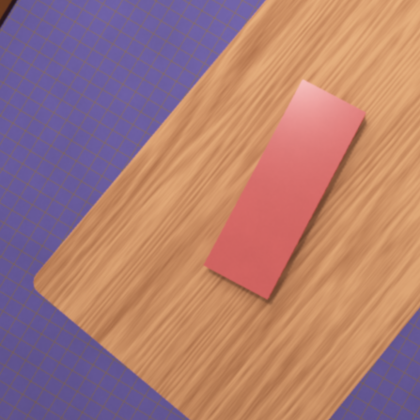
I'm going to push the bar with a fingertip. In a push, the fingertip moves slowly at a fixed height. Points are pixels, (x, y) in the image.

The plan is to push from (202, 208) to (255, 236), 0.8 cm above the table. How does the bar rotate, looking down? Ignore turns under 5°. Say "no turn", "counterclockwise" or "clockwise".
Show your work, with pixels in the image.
In the image, it goes mostly right.
The center of mass is at (286, 189).
The push's line passes below the center of mass.
Pushing right, below the center of mass, turns it counterclockwise.
Answer: counterclockwise
